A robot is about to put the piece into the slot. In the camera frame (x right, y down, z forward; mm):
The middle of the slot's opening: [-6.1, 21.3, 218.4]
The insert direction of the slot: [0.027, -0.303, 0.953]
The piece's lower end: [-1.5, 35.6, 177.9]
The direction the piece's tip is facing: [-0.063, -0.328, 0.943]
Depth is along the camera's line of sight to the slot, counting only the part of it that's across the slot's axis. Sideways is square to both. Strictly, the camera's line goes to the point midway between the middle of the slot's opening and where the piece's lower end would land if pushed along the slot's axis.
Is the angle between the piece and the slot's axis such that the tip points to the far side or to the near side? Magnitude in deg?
1.0 deg to the near side
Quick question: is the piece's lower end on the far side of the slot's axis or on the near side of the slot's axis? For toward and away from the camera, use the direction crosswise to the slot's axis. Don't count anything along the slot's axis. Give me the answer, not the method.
far side
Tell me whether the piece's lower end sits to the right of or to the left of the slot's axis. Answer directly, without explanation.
right
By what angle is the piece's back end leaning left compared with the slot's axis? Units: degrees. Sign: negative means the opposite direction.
-5.3
